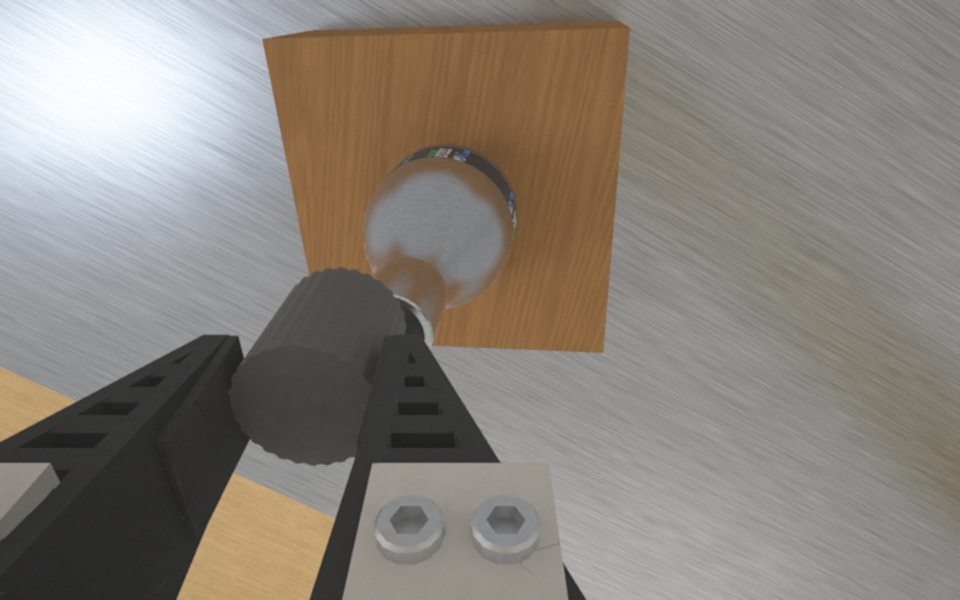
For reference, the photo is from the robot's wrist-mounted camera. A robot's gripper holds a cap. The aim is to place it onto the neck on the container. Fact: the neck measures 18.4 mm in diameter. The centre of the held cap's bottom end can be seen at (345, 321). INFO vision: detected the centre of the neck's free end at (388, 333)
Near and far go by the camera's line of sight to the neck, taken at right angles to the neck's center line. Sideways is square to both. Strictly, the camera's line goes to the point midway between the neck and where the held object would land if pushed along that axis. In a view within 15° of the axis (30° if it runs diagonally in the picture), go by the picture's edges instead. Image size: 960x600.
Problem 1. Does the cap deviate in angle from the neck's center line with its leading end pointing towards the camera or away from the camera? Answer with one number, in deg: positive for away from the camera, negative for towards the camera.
3
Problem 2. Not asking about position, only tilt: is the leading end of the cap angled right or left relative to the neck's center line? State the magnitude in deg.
left, 5°
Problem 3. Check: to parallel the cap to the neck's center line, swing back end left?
yes
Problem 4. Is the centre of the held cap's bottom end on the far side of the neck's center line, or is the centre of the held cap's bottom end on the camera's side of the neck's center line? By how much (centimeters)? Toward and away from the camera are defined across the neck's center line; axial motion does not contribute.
camera's side, 0.34 cm
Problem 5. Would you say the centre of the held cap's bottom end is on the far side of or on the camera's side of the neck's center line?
camera's side
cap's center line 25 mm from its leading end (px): (306, 406)
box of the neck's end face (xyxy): [345, 294, 432, 369]
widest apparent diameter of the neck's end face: 90 px
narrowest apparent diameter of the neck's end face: 72 px
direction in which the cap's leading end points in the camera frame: [0.03, -0.48, 0.88]
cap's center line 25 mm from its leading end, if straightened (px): (291, 406)
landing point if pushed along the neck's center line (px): (359, 301)
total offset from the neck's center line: 0.90 cm
